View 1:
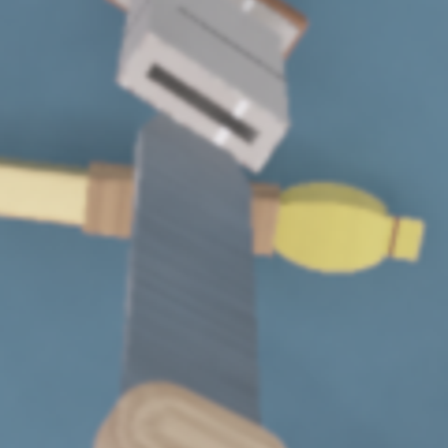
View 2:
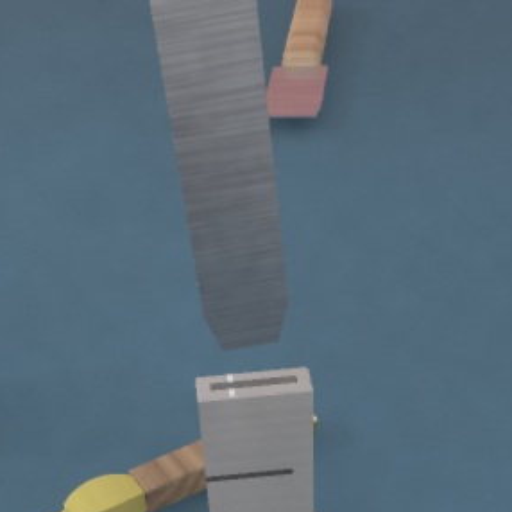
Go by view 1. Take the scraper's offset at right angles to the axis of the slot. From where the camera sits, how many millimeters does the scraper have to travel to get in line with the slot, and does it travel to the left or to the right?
1 mm, to the right
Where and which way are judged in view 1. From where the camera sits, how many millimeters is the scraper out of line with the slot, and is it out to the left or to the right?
1 mm, to the left
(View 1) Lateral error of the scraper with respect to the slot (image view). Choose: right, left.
Left
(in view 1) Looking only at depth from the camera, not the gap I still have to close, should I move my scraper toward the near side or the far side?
Toward the near side.
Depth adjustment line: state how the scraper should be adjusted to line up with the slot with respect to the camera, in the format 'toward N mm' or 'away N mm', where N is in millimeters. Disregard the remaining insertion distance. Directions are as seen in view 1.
toward 1 mm
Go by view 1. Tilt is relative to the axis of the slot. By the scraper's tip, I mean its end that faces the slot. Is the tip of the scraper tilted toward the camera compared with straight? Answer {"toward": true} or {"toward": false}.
{"toward": true}
